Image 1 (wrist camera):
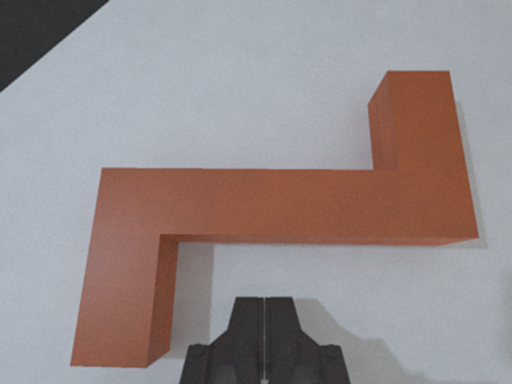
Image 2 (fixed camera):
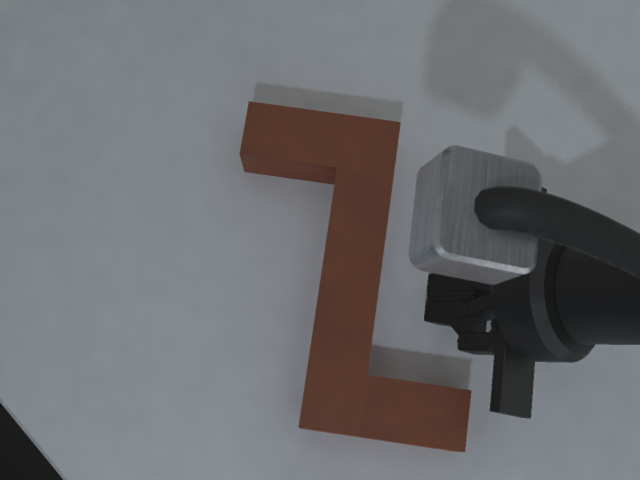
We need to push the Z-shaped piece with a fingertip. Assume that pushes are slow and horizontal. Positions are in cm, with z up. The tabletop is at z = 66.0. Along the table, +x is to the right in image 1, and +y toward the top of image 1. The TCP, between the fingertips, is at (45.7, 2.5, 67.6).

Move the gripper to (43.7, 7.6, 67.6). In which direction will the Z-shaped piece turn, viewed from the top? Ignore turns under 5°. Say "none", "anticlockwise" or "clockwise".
clockwise
